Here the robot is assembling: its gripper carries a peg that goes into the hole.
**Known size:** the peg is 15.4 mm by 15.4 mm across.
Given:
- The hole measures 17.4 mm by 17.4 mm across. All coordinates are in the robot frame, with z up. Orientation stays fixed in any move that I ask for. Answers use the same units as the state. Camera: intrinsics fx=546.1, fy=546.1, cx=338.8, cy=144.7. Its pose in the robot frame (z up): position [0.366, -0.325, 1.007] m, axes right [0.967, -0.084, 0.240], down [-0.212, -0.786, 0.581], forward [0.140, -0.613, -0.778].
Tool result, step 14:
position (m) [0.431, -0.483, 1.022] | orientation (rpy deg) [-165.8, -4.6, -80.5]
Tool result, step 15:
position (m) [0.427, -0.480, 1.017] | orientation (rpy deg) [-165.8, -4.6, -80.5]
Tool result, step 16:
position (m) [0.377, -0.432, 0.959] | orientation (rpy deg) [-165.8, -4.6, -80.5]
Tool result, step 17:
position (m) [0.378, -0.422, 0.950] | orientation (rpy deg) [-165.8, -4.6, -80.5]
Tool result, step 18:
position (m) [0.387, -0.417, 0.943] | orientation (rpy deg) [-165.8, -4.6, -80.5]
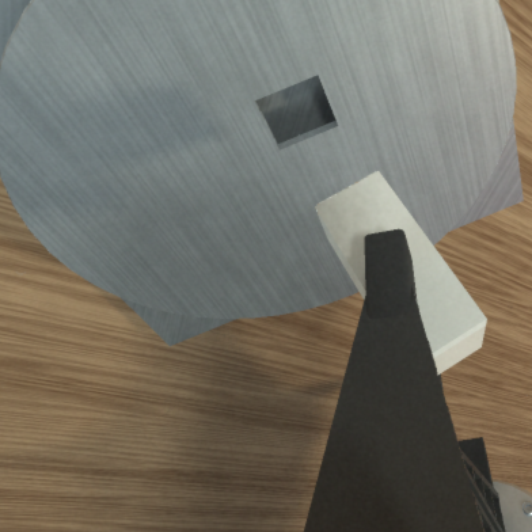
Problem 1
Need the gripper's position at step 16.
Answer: [0.377, -0.432, 0.959]

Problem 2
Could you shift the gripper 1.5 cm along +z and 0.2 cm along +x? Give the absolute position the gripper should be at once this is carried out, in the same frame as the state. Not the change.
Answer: [0.389, -0.417, 0.958]

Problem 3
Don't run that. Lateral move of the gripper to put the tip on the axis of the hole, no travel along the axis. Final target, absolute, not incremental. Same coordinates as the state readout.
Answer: [0.382, -0.413, 0.943]
